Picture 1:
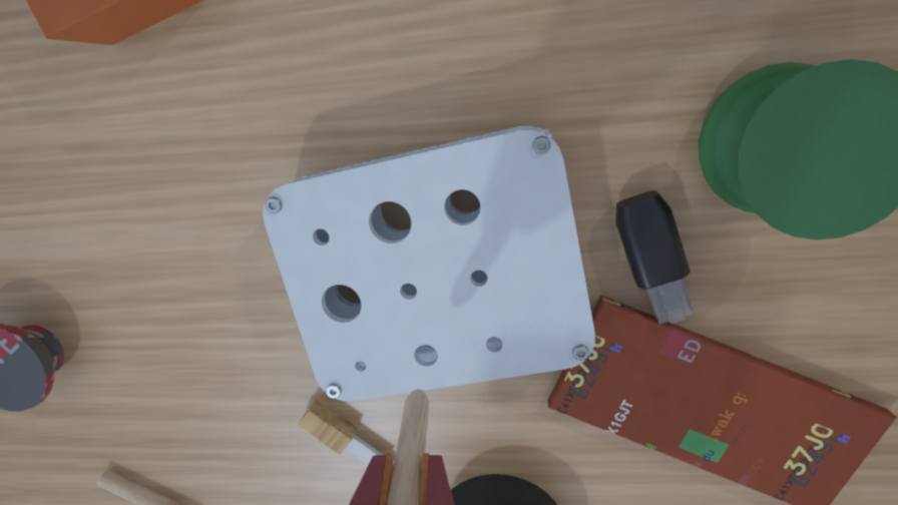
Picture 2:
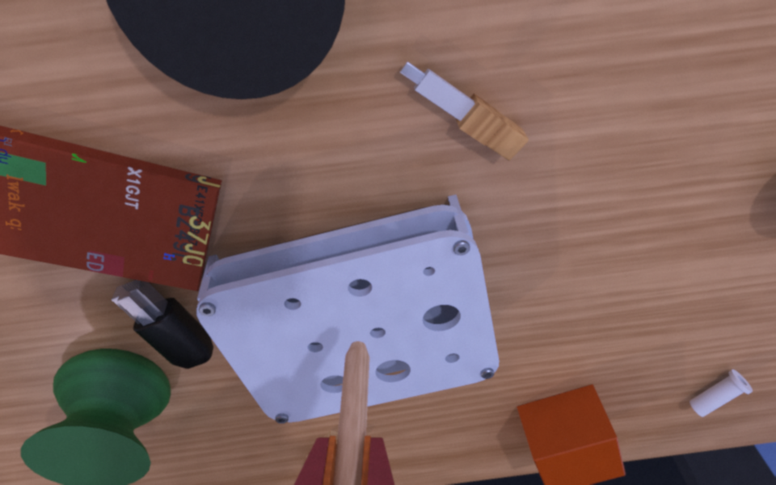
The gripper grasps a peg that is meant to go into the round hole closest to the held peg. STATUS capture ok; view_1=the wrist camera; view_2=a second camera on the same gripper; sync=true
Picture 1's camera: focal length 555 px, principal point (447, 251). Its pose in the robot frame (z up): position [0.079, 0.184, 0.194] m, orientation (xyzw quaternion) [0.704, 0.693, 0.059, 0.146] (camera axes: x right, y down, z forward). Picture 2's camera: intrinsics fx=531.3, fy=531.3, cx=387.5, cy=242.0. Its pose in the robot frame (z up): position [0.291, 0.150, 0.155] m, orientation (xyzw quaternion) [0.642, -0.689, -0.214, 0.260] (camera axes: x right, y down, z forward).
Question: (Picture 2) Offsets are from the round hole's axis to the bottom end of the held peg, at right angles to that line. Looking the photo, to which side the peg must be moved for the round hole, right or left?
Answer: Right

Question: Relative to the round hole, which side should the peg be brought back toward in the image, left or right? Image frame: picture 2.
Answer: Right

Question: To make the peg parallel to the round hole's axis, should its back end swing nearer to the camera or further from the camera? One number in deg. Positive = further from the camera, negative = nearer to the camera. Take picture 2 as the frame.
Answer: 0
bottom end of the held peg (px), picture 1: (418, 395)
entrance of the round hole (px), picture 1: (425, 355)
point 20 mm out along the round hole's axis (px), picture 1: (415, 386)
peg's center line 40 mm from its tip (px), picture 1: (405, 489)
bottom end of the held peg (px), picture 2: (358, 346)
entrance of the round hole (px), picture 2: (360, 287)
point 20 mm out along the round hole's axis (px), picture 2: (362, 333)
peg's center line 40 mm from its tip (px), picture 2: (348, 477)
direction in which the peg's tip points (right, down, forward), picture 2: [0.01, -0.64, 0.77]
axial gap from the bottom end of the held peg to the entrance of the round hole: 25.0 mm
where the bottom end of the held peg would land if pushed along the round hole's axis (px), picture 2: (355, 287)
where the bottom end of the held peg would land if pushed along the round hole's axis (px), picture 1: (430, 356)
